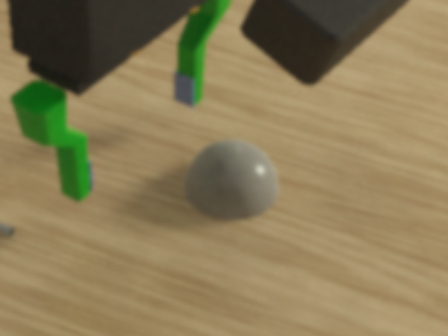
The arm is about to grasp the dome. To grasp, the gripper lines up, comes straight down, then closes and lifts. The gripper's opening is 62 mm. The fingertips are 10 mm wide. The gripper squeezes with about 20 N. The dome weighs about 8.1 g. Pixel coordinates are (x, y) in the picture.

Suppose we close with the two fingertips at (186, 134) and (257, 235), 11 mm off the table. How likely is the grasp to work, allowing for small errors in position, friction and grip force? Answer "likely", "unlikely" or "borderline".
borderline
